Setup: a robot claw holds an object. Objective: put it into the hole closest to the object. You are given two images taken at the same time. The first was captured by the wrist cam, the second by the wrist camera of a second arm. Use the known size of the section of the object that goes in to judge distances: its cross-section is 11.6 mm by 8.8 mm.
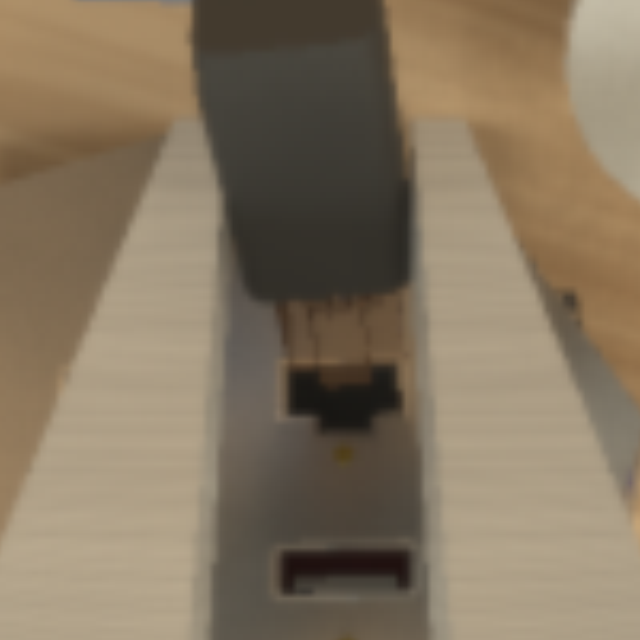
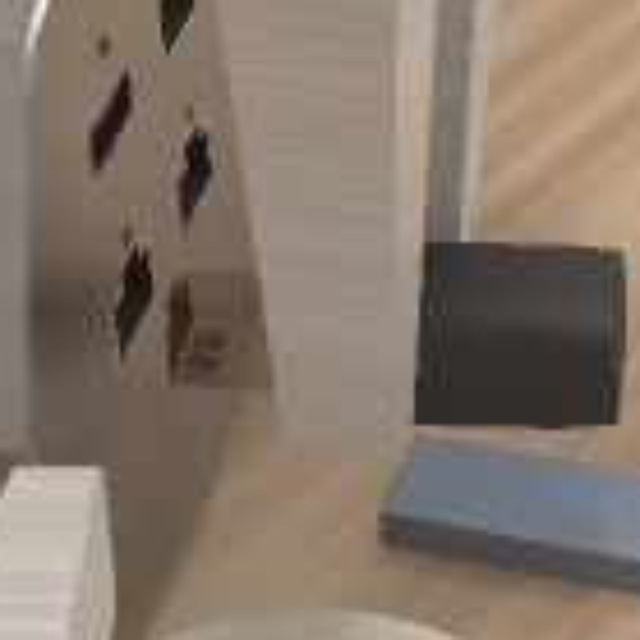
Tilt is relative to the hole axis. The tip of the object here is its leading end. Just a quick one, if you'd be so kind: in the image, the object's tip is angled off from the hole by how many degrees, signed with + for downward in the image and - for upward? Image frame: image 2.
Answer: +5°
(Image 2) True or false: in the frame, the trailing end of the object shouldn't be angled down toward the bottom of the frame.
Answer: False
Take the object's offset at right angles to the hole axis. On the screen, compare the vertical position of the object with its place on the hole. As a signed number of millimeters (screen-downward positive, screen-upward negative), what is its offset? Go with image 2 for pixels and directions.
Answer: +2 mm
